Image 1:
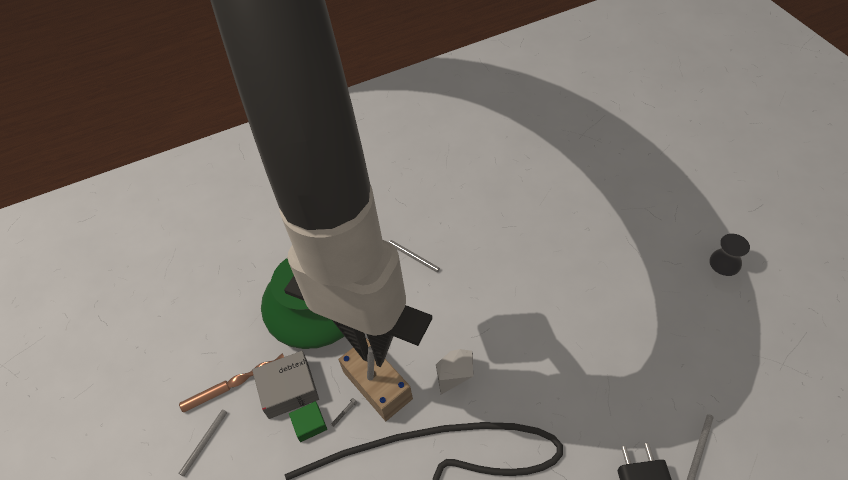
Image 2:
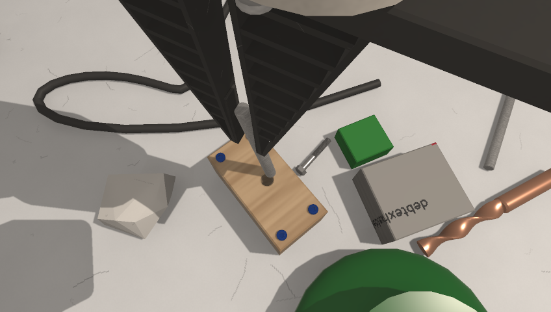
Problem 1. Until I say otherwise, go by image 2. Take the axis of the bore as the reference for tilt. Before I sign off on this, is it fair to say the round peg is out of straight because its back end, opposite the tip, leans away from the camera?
Yes
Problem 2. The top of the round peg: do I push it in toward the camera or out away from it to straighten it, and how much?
In toward the camera, 4 degrees
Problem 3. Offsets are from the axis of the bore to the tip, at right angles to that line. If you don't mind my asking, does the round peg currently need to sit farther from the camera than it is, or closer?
closer
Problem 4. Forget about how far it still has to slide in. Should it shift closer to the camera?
Yes
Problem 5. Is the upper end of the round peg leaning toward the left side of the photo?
Yes
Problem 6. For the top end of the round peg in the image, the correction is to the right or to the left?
right
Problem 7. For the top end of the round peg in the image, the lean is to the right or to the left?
left
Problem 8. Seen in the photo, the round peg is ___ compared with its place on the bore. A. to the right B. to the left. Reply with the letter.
A
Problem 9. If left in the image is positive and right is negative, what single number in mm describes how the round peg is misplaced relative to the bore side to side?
-2.2 mm
